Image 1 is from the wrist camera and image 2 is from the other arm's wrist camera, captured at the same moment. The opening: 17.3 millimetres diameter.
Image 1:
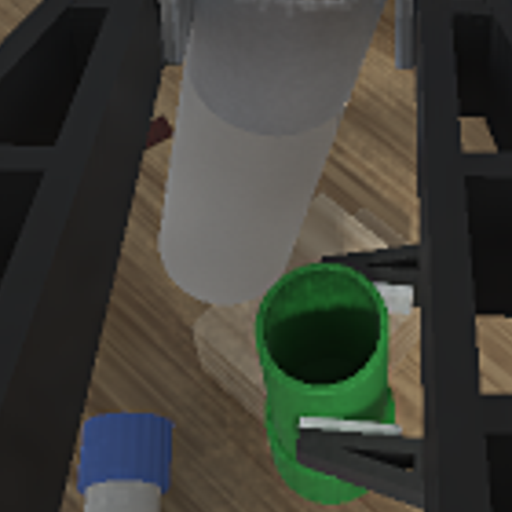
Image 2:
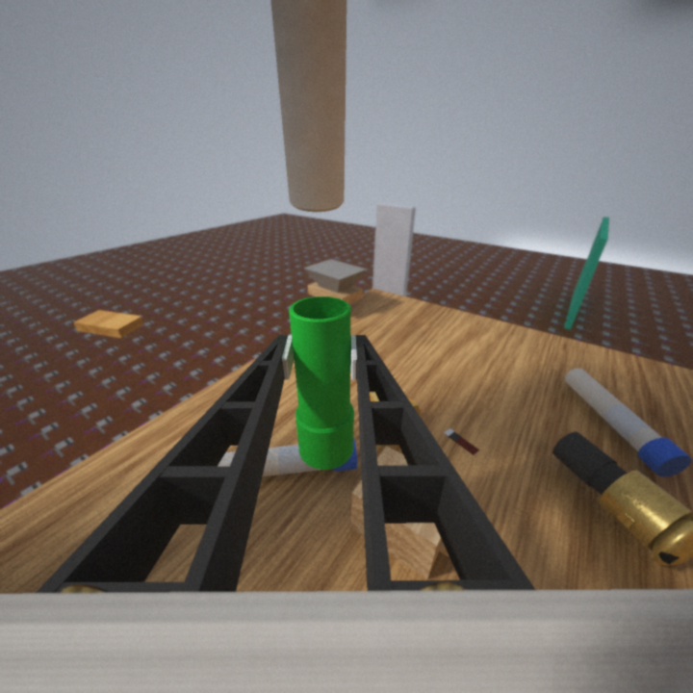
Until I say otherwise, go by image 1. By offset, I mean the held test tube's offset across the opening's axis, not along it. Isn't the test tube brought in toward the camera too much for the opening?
No

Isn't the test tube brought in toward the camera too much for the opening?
No

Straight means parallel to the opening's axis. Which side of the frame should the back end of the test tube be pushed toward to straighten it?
Left

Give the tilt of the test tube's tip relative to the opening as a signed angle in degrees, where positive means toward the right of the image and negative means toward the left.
-11°

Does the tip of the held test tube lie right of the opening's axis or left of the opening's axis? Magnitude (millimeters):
11 mm left

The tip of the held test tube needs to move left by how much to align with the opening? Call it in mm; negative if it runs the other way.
-11
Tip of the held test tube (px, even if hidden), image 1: [225, 243]
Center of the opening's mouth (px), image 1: [322, 326]
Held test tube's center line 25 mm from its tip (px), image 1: [247, 157]
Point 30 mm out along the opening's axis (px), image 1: [315, 246]
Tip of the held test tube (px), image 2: [317, 203]
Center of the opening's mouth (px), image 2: [320, 307]
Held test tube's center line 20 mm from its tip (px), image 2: [313, 125]
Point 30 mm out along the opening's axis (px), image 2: [315, 206]
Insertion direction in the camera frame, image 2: [0.00, 0.86, 0.51]
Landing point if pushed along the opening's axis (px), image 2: [320, 294]
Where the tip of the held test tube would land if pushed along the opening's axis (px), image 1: [243, 322]
